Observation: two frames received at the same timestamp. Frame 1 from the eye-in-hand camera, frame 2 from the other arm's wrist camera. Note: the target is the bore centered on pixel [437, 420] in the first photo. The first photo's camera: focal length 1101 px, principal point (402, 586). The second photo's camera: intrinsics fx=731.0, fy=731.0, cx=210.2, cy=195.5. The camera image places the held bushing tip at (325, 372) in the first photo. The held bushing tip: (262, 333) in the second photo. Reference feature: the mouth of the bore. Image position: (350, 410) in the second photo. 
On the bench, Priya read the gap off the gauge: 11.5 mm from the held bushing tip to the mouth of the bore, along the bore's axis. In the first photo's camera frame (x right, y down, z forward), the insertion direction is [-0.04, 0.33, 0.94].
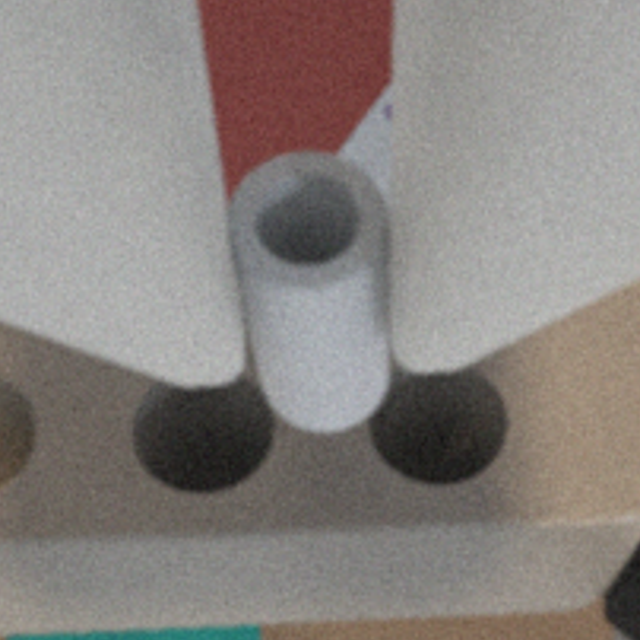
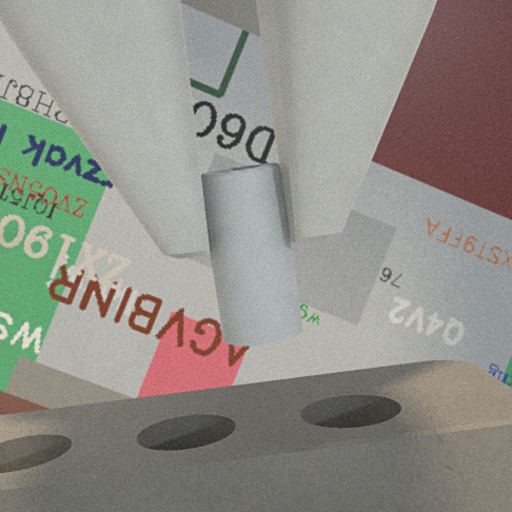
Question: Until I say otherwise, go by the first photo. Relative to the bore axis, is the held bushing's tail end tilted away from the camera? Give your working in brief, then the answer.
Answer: Leading end at (325, 372)
20 mm back along its center line: (308, 227)
If it were straight, that would be at (316, 209)
The difference has a component of 17.7 px towards the camera
At about 13.49 px/mm, that's 17.7 / 13.49 = 1.3 mm
Its tail end leans asin(1.3 / 20) = 4° that way, so its leading end points away from the camera
Answer: no
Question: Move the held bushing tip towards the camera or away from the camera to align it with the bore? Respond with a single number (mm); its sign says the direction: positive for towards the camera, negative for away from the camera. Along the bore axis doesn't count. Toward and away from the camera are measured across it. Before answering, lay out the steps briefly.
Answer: The first photo: leading end at (325, 372), bore at (437, 420)
The second photo: leading end at (262, 333), bore at (350, 410)
Let g be the gap along the axis, d the offset away from the first photo's camera, and s the offset to the right in the first photo
s ≈ -9.7 mm
In the first photo it looks 2.4 mm out along the axis: 0.47 g + 0.88 d + 0.09 s = 2.4
In the second photo it looks 10.0 mm out along the axis: 0.95 g + 0.31 d + 0.02 s = 10.0
Solving: g = 11.5 mm, d = -2.4 mm
Answer: -2.4
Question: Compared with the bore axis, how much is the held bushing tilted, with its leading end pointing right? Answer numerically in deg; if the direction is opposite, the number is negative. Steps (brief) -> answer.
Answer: Leading end at (325, 372)
20 mm back along its center line: (308, 227)
If it were straight, that would be at (316, 209)
The difference has a component of 7.2 px left
At about 16.06 px/mm, that's 7.2 / 16.06 = 0.4 mm
Its tail end leans asin(0.4 / 20) = 1° that way, so its leading end points right
Answer: 1
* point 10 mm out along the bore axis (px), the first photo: (446, 363)
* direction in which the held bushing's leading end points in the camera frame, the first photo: [-0.02, 0.27, 0.96]
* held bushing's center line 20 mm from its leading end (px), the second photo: (239, 175)
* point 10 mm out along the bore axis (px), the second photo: (340, 332)
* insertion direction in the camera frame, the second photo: [0.12, 0.99, 0.02]
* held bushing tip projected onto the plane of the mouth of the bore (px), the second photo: (274, 423)
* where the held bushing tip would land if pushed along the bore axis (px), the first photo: (328, 438)
